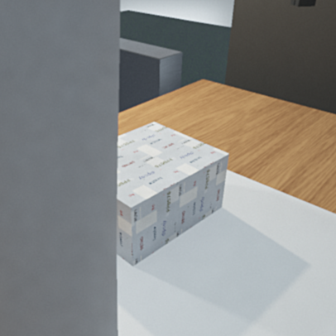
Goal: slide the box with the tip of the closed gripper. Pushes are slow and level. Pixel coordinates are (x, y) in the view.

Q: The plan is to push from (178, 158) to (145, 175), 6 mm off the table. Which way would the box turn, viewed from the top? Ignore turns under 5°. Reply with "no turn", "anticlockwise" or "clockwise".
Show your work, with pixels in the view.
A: In the view, it goes mostly left.
The center of mass is at (144, 185). Projected to the push's height, it's at (145, 206).
The push's line passes above the center of mass.
Pushing left, above the center of mass, turns it counterclockwise.
Answer: anticlockwise
